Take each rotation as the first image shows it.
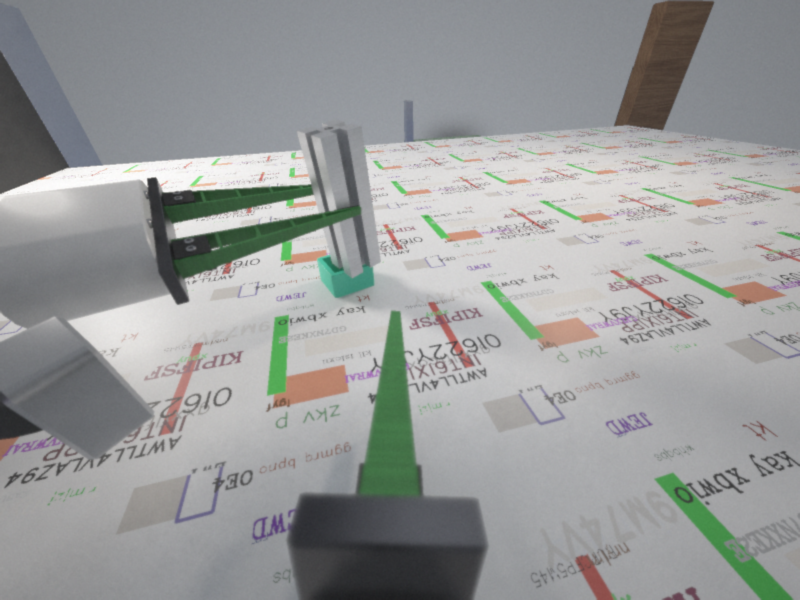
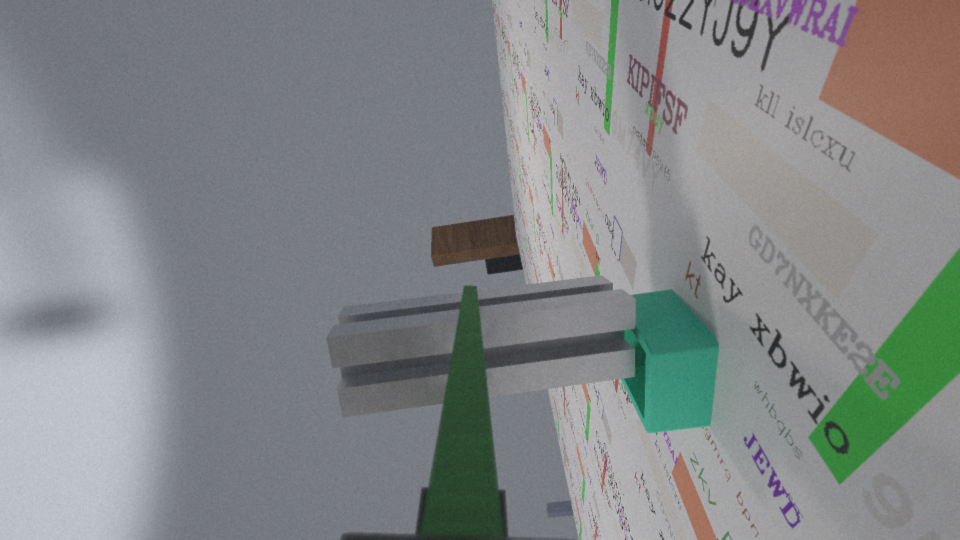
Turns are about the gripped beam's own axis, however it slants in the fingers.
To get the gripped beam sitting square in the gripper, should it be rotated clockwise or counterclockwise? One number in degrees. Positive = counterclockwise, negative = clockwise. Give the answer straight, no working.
-10
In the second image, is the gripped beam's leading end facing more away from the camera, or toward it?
away
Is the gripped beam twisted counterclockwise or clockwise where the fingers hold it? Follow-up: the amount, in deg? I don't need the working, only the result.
counterclockwise, 10 deg
